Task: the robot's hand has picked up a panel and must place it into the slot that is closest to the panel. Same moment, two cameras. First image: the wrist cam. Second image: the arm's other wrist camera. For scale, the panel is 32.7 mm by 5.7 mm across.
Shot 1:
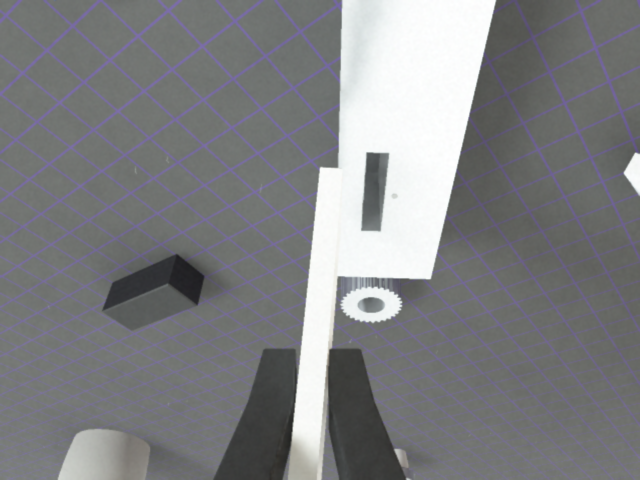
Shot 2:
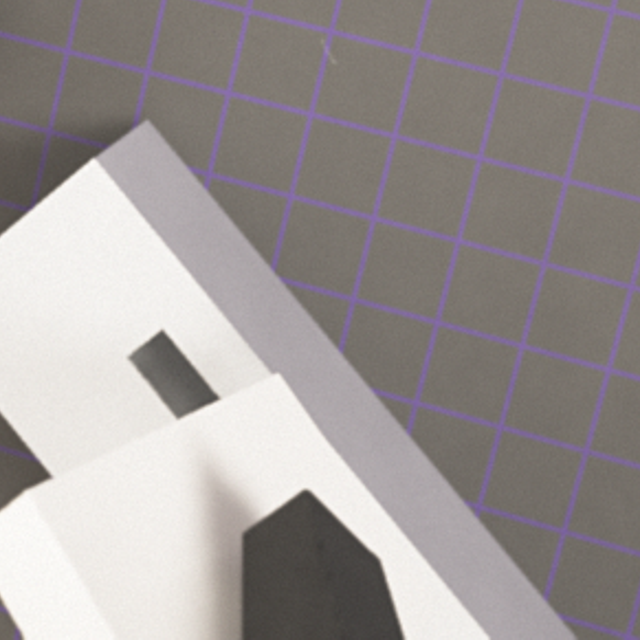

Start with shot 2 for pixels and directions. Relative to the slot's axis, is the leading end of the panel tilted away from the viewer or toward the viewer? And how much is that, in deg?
12° away
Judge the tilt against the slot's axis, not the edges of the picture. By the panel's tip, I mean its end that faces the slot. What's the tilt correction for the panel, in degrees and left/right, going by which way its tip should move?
11° left
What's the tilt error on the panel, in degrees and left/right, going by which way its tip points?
11° right
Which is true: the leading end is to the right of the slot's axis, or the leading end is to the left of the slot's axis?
right
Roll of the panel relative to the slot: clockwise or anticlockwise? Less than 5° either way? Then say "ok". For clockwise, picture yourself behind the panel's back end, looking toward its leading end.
ok
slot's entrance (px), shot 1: (374, 195)
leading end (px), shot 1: (331, 200)
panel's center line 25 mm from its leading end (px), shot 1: (324, 282)
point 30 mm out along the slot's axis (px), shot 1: (376, 269)
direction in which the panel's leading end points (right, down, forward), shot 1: [0.09, -0.90, 0.44]
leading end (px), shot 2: (337, 495)
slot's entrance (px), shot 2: (220, 435)
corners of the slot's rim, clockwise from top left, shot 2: (127, 357), (162, 329), (314, 515), (279, 542)
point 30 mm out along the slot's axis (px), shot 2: (180, 543)
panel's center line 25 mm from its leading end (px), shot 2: (292, 543)
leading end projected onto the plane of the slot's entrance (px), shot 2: (343, 445)
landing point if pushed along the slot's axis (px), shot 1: (333, 165)
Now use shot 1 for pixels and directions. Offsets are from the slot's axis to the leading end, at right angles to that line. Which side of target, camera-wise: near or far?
Near.
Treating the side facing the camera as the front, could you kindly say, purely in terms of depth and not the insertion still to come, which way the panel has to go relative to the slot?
Toward the back
